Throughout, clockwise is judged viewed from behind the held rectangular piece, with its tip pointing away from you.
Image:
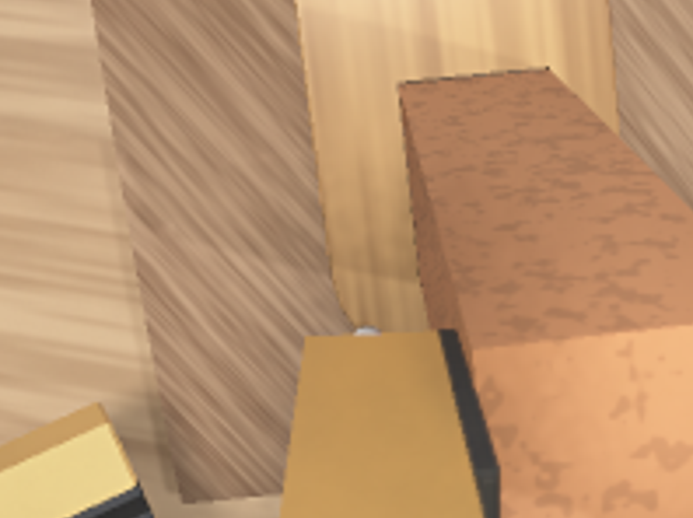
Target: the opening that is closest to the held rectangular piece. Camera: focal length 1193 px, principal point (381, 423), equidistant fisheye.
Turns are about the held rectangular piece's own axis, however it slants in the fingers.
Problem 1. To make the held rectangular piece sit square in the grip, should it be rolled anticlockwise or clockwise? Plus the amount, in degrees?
clockwise, 5°
